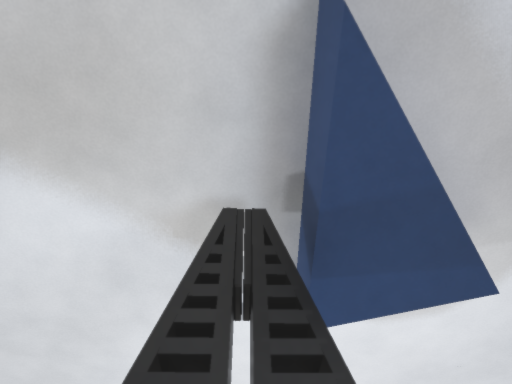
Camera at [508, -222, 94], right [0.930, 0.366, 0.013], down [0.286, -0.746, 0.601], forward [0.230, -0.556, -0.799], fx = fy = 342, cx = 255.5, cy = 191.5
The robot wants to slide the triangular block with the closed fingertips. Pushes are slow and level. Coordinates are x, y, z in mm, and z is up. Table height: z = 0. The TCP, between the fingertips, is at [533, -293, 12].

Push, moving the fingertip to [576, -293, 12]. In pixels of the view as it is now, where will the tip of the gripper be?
[358, 258]

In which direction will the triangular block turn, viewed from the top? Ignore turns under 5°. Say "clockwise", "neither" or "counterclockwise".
counterclockwise

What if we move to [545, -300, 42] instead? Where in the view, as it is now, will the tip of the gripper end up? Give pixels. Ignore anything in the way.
[277, 332]
